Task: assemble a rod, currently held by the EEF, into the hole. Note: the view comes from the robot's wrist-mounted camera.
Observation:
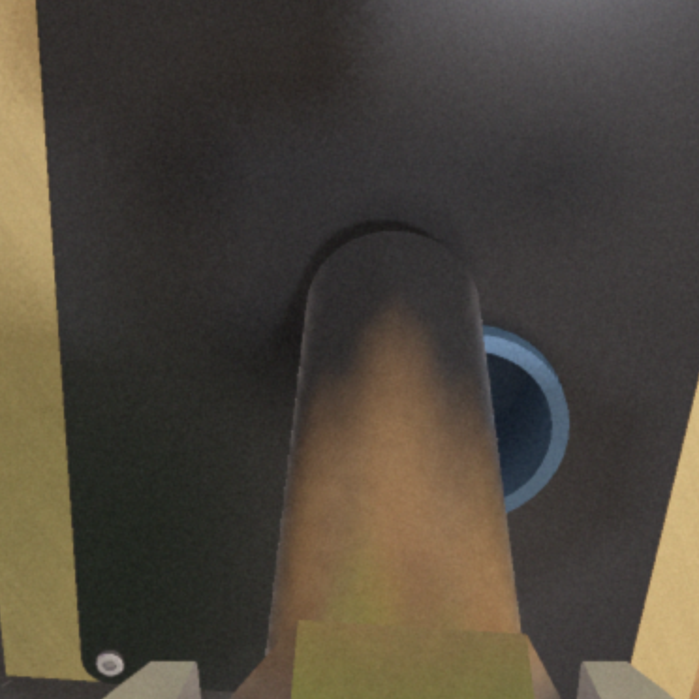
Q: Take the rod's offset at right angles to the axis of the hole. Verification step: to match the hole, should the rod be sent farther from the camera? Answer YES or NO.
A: YES
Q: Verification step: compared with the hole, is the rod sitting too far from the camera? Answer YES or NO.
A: NO
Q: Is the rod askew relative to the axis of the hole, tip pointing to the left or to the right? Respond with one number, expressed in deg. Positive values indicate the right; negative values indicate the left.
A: 1
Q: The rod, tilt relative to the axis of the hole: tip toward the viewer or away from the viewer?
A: toward
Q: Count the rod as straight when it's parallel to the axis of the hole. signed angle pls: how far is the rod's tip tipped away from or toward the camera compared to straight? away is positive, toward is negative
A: -9°
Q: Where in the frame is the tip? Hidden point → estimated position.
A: (392, 307)
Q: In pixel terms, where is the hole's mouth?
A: (467, 431)
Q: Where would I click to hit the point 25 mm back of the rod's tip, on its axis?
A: (393, 399)
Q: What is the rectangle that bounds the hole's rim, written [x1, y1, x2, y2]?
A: [384, 351, 552, 506]
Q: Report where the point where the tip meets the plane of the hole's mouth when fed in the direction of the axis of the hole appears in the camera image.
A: (392, 300)
